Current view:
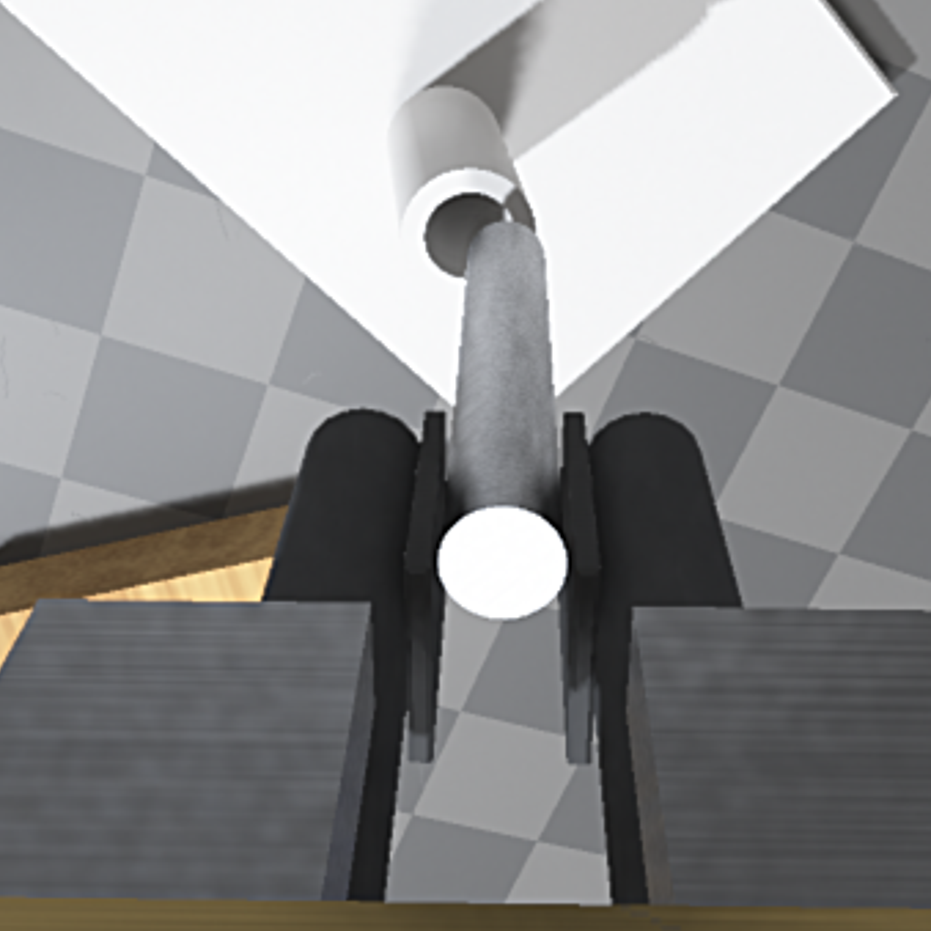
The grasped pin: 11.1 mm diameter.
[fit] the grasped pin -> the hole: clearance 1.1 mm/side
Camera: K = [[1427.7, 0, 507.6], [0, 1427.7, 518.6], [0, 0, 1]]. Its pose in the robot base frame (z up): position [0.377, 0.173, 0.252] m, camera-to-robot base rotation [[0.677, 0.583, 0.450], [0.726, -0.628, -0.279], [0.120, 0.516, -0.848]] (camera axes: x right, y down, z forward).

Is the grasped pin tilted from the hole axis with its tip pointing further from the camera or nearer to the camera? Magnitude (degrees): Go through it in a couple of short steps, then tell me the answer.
If it were straight, the grasped pin would be seen about 22° from end-on
It's seen about 18° from end-on
Its tail end leans 22 - 18 = 4° nearer to the camera, so its tip points further from the camera
Answer: 4 degrees further
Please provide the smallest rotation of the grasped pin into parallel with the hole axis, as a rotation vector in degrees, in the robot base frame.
[-3, 7, 0]
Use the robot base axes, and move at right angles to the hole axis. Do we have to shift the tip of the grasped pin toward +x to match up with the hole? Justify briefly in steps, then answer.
Move to the right ≈ -4.2 mm, along [0.46, 0.89, 0.00]
Move further from the camera ≈ -2.1 mm, along [0.89, -0.46, 0.00]
x: -4.2 × 0.46 + -2.1 × 0.89 = -3.8 mm
Answer: no
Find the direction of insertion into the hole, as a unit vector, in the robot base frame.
[0.00, 0.00, -1.00]
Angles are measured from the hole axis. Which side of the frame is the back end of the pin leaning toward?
Left
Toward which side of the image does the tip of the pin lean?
Right
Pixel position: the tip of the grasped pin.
(506, 259)
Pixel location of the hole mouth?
(469, 236)
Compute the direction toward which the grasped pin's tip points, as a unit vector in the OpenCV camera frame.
[0.00, -0.47, 0.88]
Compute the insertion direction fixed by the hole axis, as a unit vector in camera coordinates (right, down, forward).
[-0.12, -0.52, 0.85]
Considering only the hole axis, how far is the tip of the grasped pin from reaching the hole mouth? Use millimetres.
7.4 mm
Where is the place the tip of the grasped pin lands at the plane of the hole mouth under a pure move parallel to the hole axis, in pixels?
(500, 241)
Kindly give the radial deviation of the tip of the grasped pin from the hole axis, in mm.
4.7
